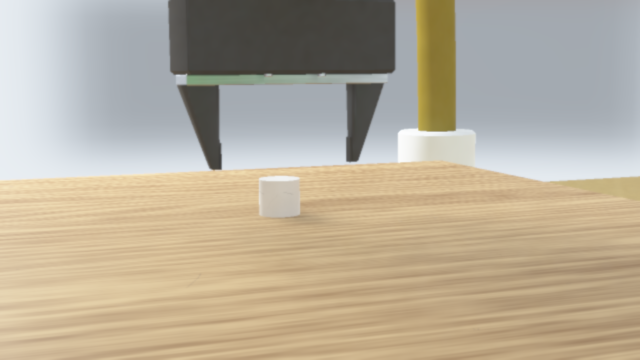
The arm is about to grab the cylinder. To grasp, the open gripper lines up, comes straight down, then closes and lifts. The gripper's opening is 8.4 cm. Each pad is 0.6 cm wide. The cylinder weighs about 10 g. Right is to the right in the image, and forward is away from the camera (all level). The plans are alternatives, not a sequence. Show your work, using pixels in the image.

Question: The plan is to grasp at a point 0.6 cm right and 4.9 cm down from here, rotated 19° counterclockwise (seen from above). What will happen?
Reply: Open fingertips: [243, 254] and [343, 234]
Their height above the table: -1.7 cm
Way in: a finger hits the table at [239, 225].
Answer: A finger hits the table on the way in.

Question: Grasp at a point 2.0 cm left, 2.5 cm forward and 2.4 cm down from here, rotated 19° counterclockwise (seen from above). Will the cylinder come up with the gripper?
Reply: Open fingertips: [204, 206] and [304, 191]
Their height above the table: 0.7 cm
Way in: clear.
Between the pads: nothing. They close 0.6 cm to the side of it.
Answer: No.

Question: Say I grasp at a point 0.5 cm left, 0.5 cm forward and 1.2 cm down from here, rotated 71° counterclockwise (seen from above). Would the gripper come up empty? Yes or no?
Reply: Open fingertips: [275, 175] and [283, 193]
Their height above the table: 1.9 cm
Way in: clear.
The fingers overlap it by 0.3 cm from their tips.
Width at the pads: 2.4 cm
Once gripped, the pads press on it head-on.
Weight: about 10 g
Center of mass: [279, 196], 0.0 cm horizontally from the middle of where it's gripped
The pads can hold that.
Answer: No

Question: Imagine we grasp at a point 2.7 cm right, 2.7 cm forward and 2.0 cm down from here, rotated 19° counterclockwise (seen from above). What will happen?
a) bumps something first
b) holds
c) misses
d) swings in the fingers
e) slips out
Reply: Open fingertips: [282, 199] and [374, 185]
Their height above the table: 1.1 cm
Way in: a finger hits the cylinder at [278, 181].
Answer: a
